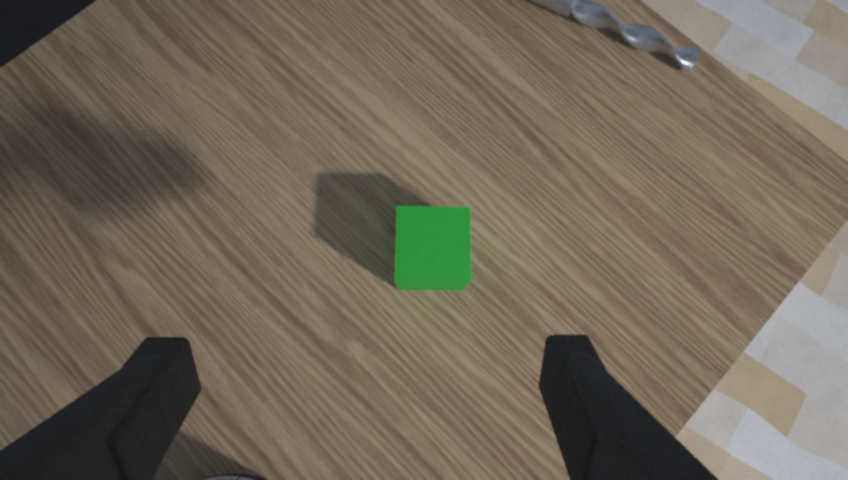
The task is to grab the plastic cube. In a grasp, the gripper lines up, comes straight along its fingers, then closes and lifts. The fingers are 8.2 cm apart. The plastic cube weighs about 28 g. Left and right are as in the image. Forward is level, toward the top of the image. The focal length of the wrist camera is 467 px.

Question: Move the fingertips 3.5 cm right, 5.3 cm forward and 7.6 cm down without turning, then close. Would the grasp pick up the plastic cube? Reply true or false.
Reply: true

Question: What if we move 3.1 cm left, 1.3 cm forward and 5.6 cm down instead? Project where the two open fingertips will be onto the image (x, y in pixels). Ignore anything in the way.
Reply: [182, 324] and [412, 323]

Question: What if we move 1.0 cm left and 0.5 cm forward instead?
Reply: [156, 343] and [499, 341]

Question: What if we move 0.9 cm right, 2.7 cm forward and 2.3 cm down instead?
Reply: [272, 269] and [545, 268]

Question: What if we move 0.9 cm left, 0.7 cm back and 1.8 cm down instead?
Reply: [187, 391] and [491, 388]
